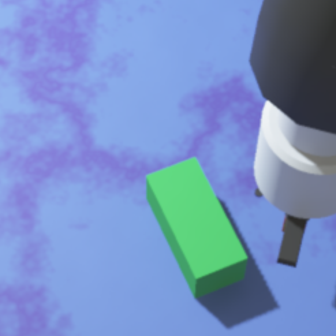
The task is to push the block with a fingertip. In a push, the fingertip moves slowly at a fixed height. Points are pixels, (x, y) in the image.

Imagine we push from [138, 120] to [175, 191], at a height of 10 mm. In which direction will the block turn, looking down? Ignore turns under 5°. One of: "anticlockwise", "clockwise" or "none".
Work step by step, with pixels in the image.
In the image, it goes mostly down.
The center of mass is at [194, 227].
The push's line passes through the center of mass.
Pushing down, through the center of mass, slides it with almost no turn.
Answer: none
